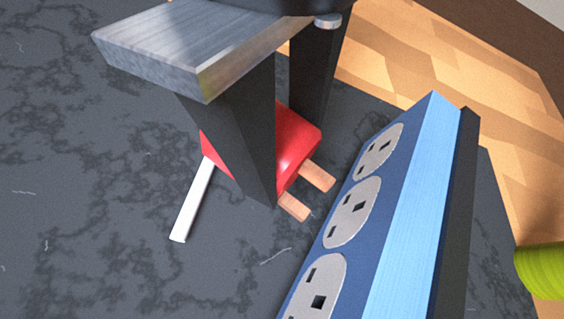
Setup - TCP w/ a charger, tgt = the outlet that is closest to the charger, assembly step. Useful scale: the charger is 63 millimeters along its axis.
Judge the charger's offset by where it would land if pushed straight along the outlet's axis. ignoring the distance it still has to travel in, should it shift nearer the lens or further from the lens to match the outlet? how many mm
further from the lens, 7.2 mm
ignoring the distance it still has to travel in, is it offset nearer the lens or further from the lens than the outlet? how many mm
nearer the lens, 7.2 mm
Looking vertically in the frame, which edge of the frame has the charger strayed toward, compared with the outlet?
The bottom edge
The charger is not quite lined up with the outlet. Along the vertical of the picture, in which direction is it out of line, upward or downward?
Downward
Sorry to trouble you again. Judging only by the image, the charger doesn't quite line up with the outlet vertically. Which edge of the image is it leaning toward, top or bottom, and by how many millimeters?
Bottom, 0.9 mm
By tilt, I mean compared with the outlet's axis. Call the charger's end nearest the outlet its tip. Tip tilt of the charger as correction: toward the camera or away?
As correction, the tip should be tilted 9° away from the camera.
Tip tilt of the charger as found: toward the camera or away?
As found, the tip is tilted 9° toward the camera.
